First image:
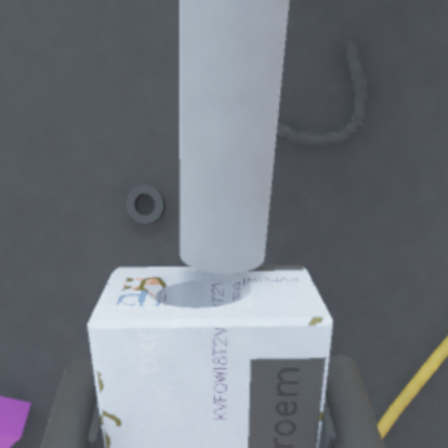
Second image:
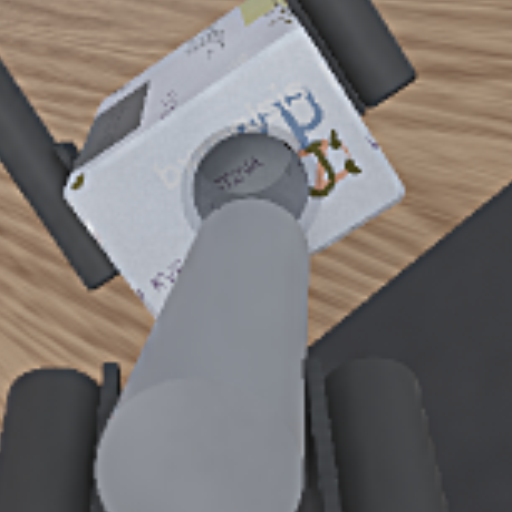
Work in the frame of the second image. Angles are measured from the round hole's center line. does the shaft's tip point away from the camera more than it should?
yes
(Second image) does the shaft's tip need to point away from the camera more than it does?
no
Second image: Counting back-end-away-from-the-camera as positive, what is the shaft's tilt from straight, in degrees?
-5 degrees
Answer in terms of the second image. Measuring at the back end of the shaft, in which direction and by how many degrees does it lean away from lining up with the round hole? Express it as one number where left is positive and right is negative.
+5°
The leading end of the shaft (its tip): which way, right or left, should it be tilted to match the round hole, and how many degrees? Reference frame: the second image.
Left, 5°
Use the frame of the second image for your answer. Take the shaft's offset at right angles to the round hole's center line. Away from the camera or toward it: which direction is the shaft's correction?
Toward the camera.
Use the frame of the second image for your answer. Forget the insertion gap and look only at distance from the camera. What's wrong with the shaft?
Too far from the camera.
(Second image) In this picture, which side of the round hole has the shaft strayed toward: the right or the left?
It has strayed toward the left.
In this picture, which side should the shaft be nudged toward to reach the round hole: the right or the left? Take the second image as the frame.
It should be nudged toward the right.
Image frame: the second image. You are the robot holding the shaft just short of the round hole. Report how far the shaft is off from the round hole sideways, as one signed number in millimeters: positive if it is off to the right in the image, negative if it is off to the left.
-1.8 mm
